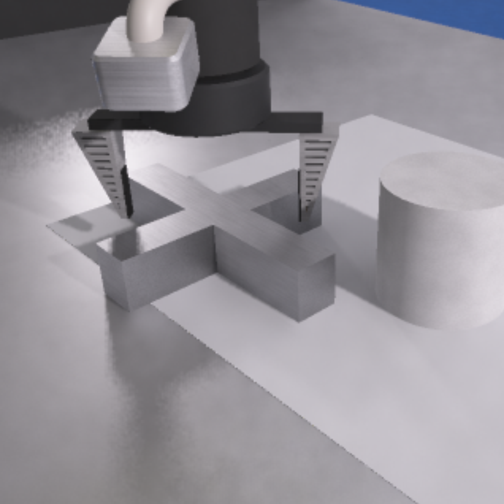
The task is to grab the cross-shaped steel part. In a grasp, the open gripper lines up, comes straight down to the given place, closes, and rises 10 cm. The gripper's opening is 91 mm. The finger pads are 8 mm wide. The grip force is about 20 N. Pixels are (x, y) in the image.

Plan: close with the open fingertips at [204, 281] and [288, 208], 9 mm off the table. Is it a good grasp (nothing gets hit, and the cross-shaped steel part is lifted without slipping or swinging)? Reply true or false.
false
